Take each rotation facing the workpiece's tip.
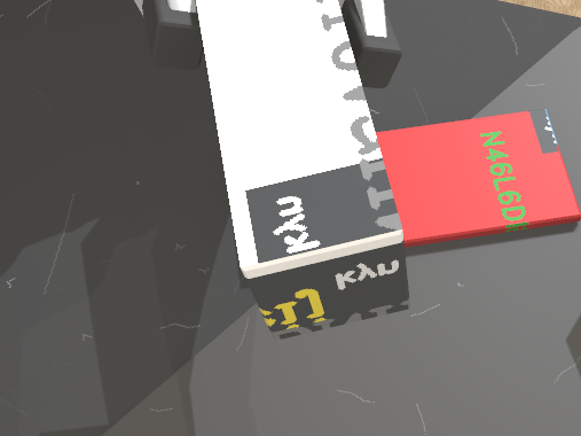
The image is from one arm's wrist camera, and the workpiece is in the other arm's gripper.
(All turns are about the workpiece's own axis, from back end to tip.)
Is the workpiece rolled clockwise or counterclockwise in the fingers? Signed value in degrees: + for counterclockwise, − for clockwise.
26.4
